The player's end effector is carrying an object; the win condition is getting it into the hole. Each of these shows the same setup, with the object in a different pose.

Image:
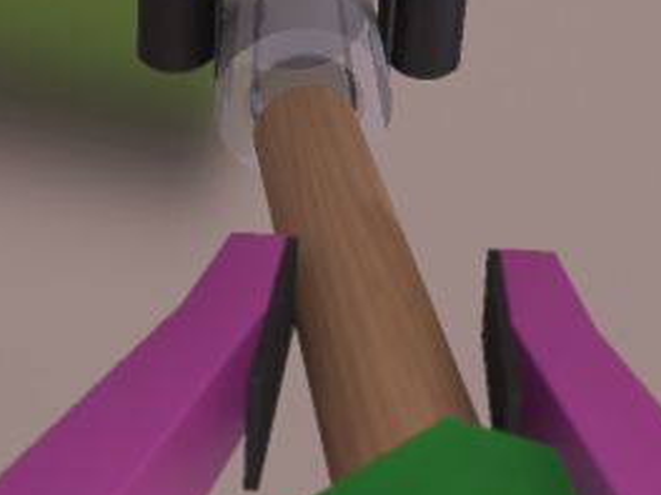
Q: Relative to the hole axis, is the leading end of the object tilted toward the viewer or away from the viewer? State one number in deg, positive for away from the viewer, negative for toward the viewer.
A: -1

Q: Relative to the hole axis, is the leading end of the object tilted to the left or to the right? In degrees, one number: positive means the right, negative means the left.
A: -8

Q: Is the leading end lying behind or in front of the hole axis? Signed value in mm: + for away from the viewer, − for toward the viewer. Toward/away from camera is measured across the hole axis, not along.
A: 0.2

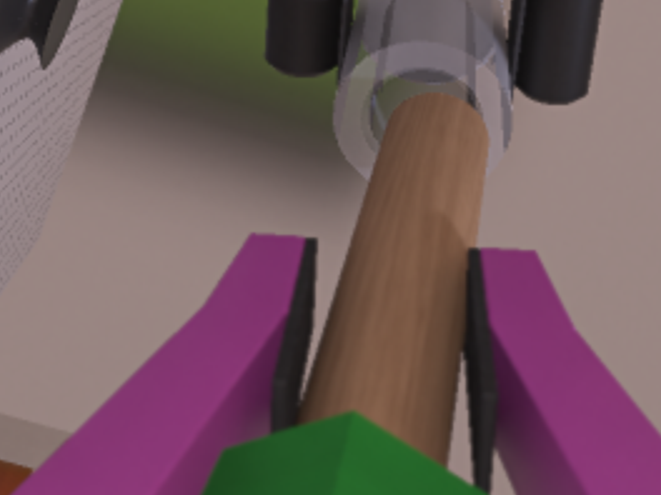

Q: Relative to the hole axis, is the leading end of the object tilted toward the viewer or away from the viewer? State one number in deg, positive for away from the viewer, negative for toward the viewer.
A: 1

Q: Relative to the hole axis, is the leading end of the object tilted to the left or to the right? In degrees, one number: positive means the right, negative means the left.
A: 5

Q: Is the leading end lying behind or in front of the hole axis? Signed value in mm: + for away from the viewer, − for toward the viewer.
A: 0.8
